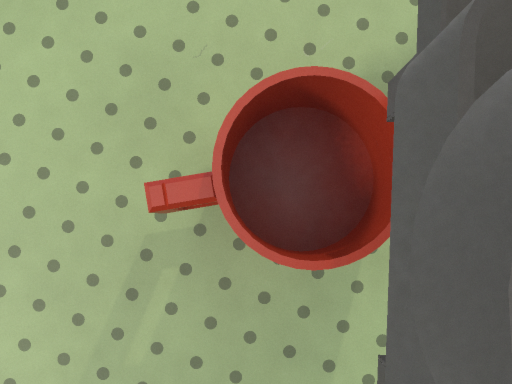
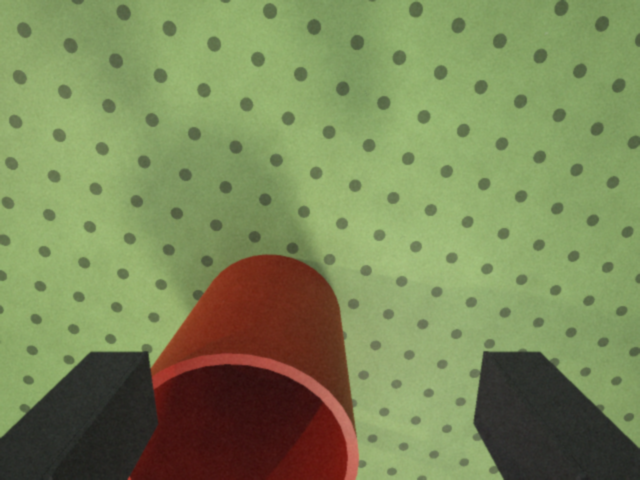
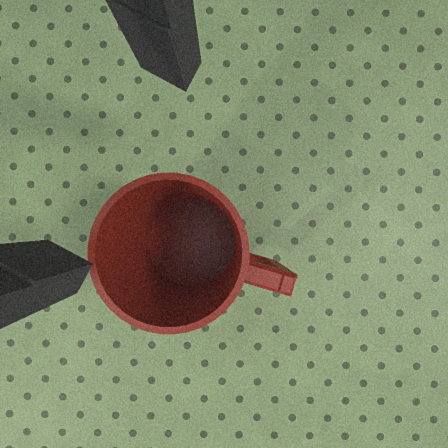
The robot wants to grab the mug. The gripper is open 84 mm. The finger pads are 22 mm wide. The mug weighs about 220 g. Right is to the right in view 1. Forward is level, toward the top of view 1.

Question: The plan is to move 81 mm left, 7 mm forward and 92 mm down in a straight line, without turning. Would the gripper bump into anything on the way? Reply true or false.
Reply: true
